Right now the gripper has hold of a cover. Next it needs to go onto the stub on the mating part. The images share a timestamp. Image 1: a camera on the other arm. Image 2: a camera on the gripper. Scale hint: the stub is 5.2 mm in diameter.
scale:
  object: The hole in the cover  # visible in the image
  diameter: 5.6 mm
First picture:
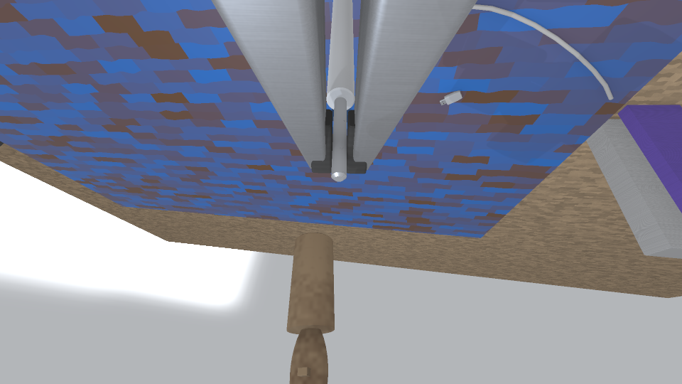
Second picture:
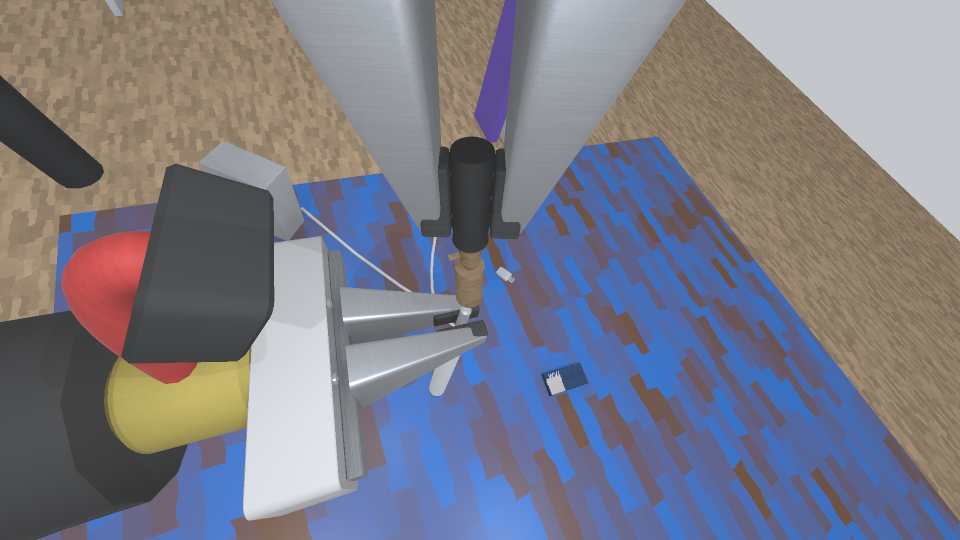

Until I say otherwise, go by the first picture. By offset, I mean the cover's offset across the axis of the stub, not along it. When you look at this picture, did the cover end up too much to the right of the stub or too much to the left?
left
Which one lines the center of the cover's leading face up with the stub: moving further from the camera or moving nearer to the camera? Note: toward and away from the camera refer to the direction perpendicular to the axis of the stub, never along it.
further
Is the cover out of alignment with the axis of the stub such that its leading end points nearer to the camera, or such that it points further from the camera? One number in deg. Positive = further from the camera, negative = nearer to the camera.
9
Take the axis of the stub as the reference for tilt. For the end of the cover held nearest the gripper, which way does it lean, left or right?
right
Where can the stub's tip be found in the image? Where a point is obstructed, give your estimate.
[338, 179]
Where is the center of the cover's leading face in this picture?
[314, 241]
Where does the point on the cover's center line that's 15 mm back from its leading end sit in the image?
[311, 300]
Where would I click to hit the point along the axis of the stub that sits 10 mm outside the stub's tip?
[338, 205]
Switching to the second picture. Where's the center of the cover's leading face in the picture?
[469, 296]
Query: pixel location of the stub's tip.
[466, 309]
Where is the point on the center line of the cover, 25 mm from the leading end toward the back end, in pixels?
[469, 258]
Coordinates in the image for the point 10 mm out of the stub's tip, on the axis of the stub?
[470, 298]
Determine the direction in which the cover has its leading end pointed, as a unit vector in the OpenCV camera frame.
[-0.04, 0.57, 0.82]
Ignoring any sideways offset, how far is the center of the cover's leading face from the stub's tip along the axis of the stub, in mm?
24 mm
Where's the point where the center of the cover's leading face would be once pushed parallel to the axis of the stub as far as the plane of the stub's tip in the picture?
[459, 323]
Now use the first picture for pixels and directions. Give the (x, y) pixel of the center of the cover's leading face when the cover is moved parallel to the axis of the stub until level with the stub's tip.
[319, 169]
